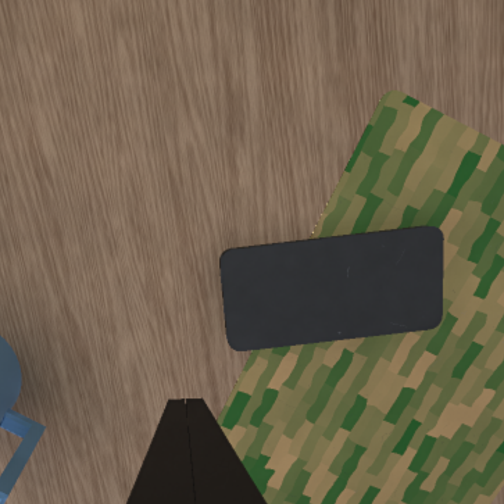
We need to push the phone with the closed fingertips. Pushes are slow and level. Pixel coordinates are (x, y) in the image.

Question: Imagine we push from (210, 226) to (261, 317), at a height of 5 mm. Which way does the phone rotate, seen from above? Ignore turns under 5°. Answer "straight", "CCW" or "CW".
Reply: CCW

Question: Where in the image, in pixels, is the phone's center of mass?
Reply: (331, 289)

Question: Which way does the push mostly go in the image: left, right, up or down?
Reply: down
